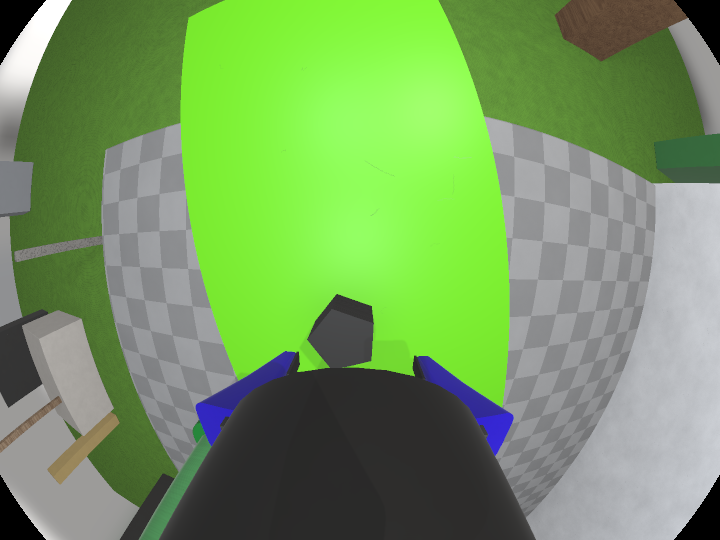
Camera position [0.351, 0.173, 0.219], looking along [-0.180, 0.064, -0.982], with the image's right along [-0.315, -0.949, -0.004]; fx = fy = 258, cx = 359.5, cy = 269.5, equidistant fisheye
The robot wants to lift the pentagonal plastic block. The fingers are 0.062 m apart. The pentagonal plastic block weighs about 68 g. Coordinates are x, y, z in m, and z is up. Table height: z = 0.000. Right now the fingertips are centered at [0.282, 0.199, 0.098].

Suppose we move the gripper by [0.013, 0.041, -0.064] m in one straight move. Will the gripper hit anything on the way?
Yes

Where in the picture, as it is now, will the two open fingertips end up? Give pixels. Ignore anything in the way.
[265, 315] and [342, 319]

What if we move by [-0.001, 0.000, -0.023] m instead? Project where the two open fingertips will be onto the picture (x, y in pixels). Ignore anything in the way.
[308, 341] and [406, 344]

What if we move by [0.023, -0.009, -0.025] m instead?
[306, 301] and [409, 305]

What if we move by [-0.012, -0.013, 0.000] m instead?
[329, 370] and [439, 370]

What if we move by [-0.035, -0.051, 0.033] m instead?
[415, 424] and [525, 408]
